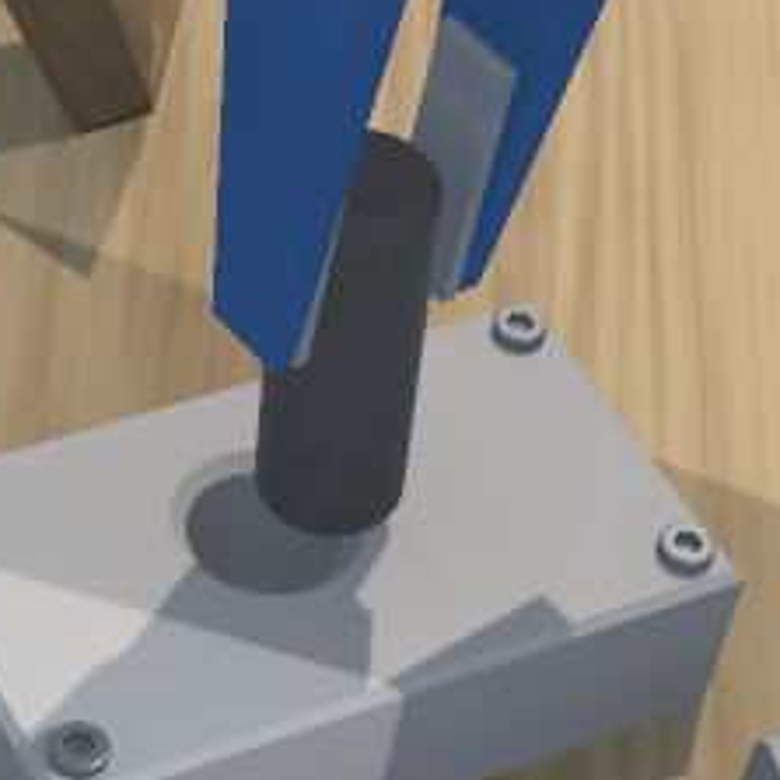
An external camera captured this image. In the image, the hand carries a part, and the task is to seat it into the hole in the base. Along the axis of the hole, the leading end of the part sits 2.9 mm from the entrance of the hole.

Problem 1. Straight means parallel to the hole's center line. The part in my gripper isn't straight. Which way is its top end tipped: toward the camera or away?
Toward the camera.
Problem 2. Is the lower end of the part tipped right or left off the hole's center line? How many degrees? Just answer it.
3° right
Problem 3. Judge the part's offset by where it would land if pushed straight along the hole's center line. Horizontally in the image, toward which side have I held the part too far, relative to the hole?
The right.
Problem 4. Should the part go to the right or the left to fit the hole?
It should go to the left.
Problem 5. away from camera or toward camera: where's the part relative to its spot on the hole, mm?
away from camera, 4 mm
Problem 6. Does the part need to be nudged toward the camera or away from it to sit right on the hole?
Toward it
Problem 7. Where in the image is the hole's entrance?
(267, 521)
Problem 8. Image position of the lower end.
(328, 488)
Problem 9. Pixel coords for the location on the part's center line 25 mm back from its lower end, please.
(343, 346)
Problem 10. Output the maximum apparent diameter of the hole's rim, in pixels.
161
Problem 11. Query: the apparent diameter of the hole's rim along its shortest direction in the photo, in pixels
118
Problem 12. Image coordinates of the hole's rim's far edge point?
(278, 464)
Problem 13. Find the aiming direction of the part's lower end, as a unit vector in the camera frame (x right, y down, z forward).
[-0.06, 0.65, 0.76]
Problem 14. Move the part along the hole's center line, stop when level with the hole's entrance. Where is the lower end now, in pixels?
(325, 504)
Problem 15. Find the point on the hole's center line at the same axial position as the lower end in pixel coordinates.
(270, 504)
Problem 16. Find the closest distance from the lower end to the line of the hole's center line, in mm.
8
